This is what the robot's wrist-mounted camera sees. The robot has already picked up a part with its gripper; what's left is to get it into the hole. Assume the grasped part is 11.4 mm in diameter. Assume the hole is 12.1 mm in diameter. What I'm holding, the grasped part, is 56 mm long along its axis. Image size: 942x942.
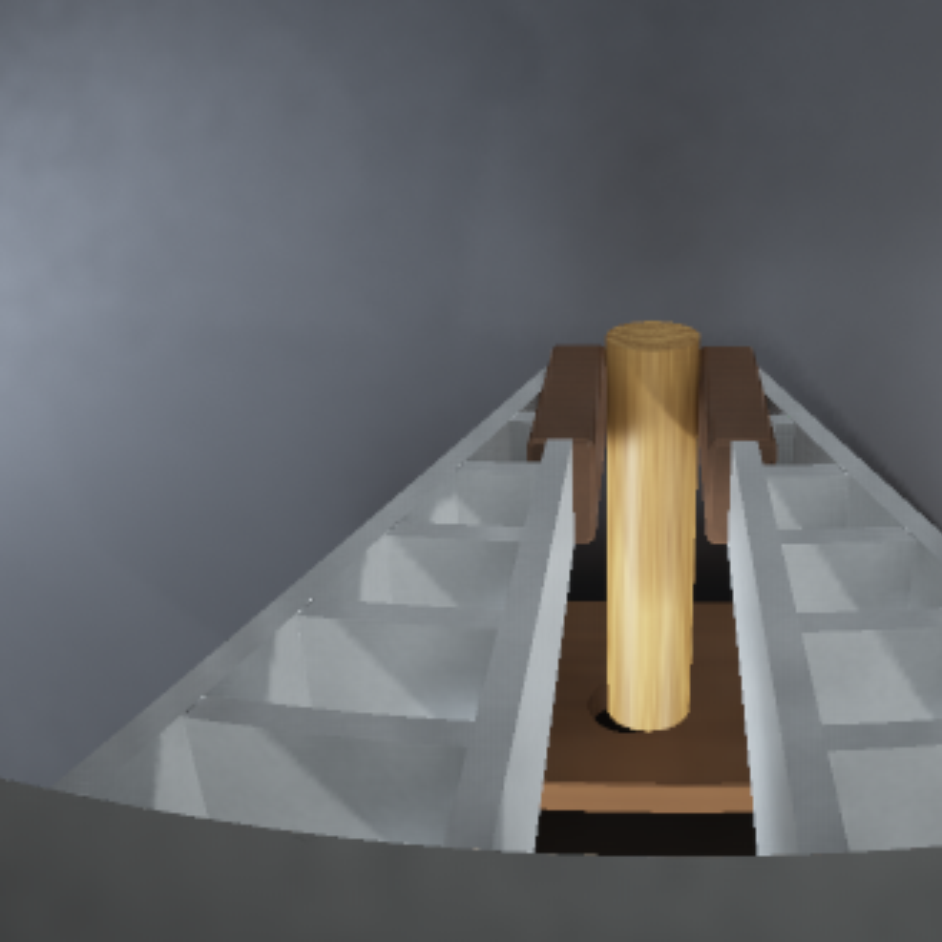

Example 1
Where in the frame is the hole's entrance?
[627, 704]

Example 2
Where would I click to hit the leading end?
[648, 706]

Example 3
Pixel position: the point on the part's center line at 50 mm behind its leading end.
[652, 382]

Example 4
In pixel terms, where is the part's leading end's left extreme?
[607, 705]

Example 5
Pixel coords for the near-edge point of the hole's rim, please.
[627, 732]

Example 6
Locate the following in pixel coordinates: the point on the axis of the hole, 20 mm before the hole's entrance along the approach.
[627, 612]

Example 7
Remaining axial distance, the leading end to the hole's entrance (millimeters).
10.7 mm

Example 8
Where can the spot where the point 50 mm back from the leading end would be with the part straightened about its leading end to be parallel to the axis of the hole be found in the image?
[652, 416]

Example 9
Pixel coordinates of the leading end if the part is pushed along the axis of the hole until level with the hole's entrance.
[647, 752]

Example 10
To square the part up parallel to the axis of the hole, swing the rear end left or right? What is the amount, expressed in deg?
0 degrees

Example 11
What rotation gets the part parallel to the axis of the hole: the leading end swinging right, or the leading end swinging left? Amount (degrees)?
0 degrees

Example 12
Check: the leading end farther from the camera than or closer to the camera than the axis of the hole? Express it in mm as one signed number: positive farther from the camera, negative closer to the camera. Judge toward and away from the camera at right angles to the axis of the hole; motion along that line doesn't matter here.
-10.0

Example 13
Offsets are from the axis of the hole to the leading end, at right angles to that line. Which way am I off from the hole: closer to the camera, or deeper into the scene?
Closer to the camera.

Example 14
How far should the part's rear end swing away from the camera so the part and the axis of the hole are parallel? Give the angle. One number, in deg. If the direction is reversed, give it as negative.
-10

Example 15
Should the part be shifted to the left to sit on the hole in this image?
Yes

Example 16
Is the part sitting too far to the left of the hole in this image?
No

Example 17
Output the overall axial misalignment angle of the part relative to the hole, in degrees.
10 degrees
